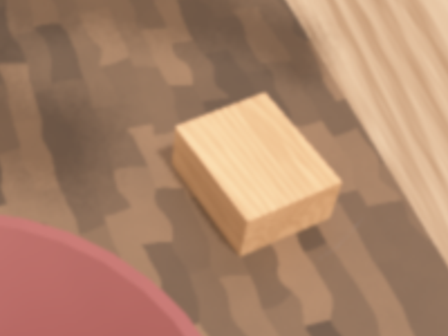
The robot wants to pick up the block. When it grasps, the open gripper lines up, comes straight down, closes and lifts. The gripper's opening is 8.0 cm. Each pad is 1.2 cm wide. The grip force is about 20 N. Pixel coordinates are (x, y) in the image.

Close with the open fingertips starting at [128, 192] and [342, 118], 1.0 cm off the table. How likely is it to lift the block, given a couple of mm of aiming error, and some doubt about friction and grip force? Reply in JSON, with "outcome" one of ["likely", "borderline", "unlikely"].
{"outcome": "likely"}
